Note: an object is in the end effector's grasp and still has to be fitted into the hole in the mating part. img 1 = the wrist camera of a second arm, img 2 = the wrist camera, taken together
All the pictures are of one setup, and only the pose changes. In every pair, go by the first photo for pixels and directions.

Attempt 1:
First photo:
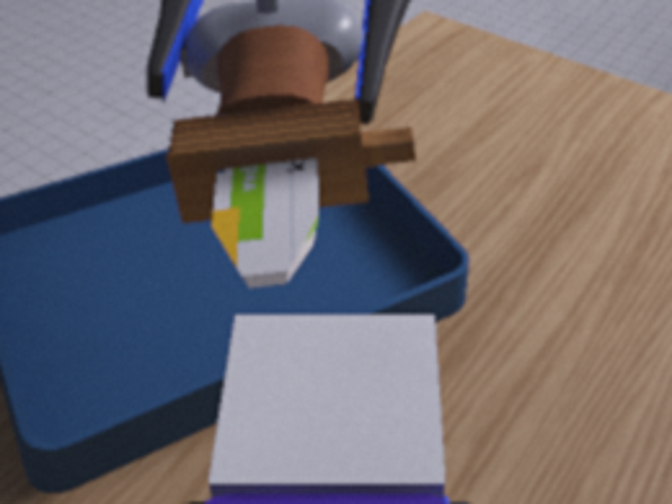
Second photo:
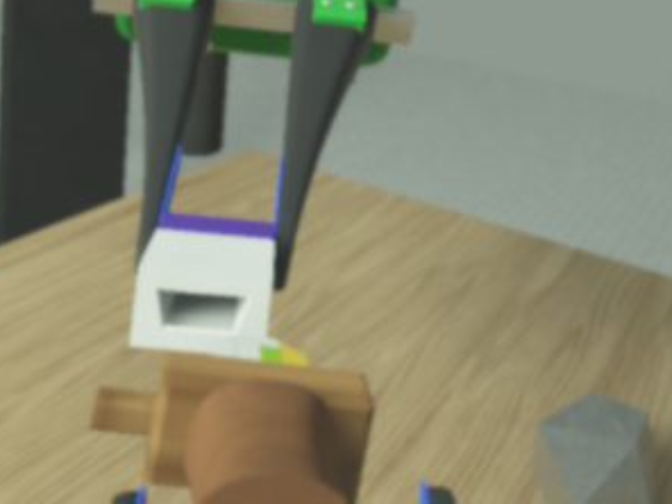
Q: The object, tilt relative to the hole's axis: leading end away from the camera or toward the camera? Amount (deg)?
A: 1.3° toward

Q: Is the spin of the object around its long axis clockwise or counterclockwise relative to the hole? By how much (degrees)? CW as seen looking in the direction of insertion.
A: 4.5° clockwise

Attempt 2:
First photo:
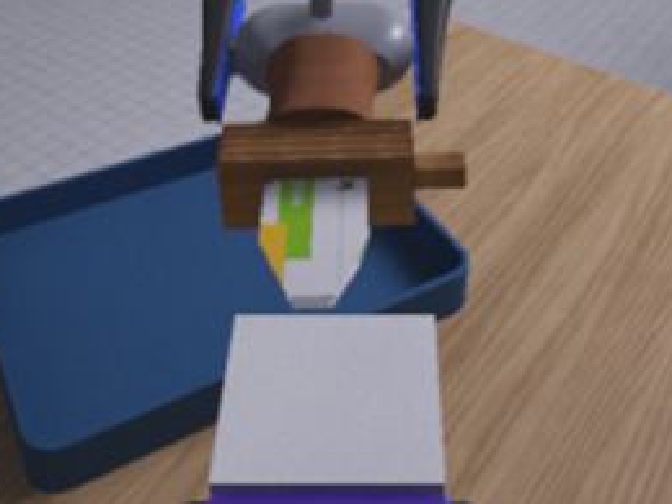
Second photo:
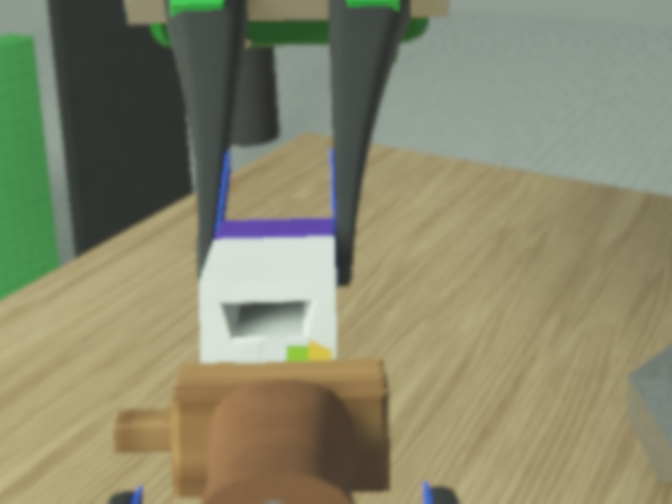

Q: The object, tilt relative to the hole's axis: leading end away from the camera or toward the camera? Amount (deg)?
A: 0.7° away

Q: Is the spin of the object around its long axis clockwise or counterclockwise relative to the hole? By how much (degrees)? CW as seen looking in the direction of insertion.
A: 0.8° clockwise

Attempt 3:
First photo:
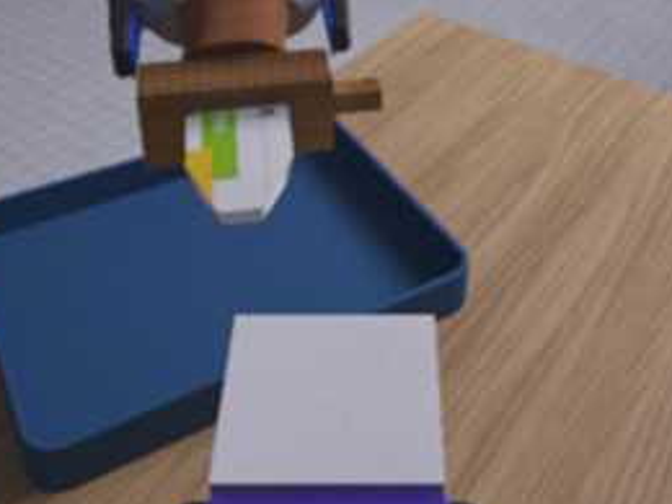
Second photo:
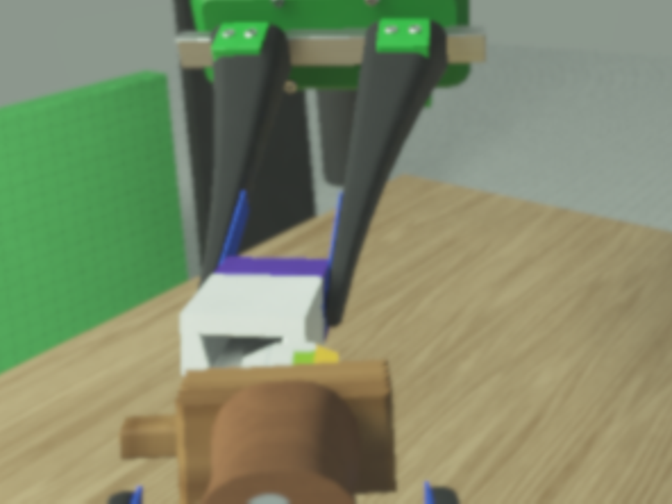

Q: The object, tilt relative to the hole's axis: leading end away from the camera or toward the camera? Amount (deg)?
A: 1.6° toward

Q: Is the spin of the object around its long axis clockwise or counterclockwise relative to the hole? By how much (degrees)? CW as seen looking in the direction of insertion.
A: 0.7° counterclockwise

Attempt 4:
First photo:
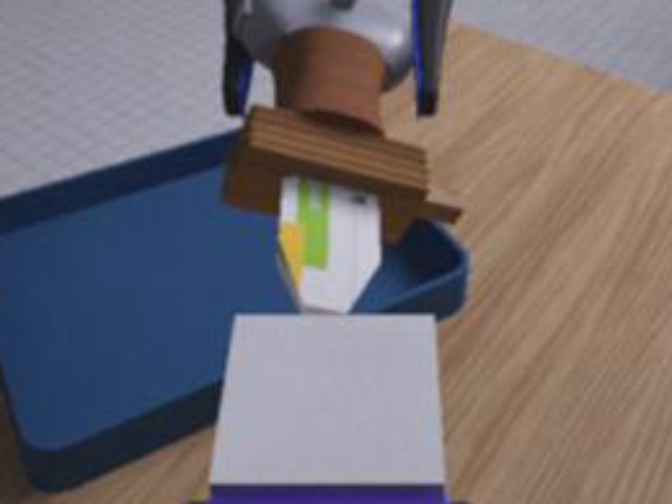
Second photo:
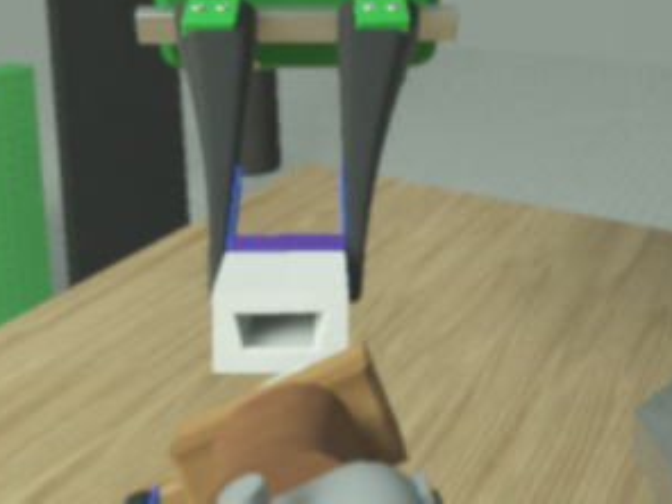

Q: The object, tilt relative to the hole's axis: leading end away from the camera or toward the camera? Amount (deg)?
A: 6.5° away

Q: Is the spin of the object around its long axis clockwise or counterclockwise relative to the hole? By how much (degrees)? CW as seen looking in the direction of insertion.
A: 22.2° counterclockwise

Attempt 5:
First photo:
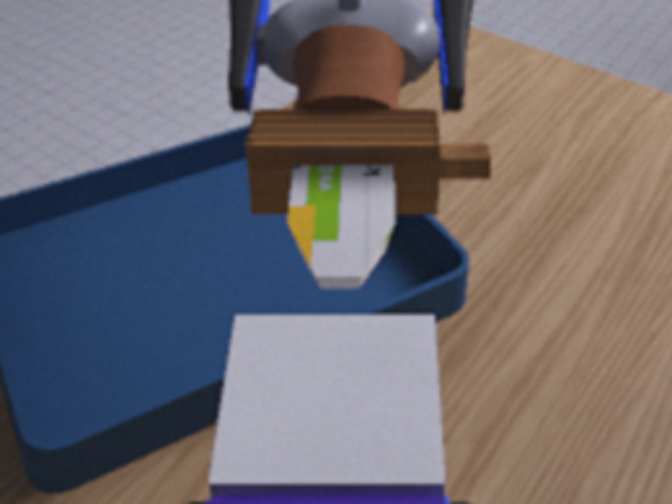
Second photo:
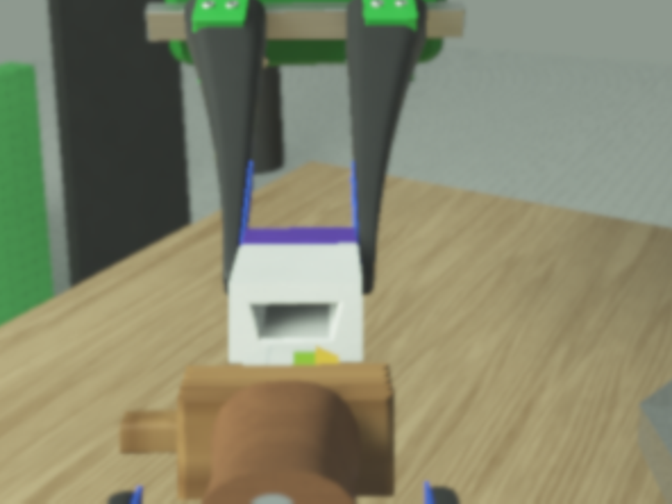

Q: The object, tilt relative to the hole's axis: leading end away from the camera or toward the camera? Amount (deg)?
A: 0.0°

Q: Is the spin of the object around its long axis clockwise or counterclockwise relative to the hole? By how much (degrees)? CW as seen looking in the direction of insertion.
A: 0.0°

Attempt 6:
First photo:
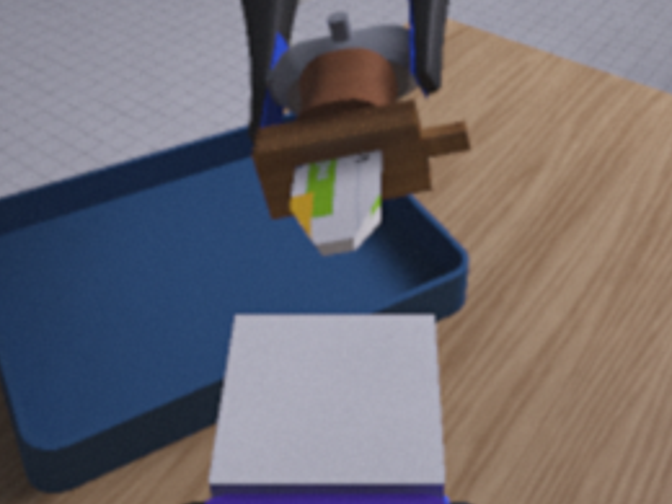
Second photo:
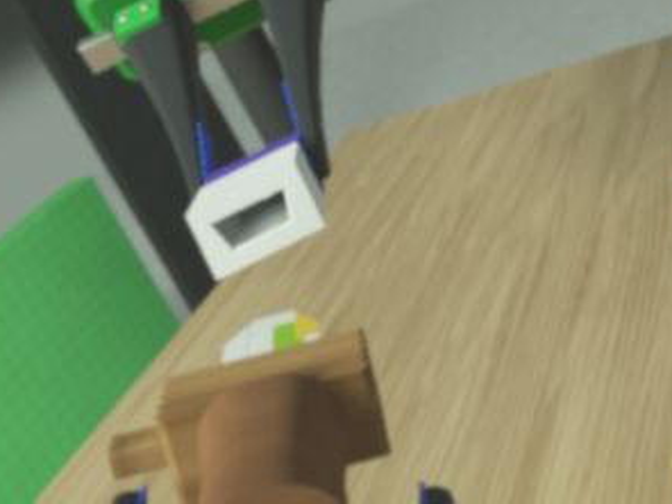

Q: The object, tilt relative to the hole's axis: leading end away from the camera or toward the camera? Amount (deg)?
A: 7.9° toward

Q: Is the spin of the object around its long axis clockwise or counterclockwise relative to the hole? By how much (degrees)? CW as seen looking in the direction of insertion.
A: 12.8° clockwise
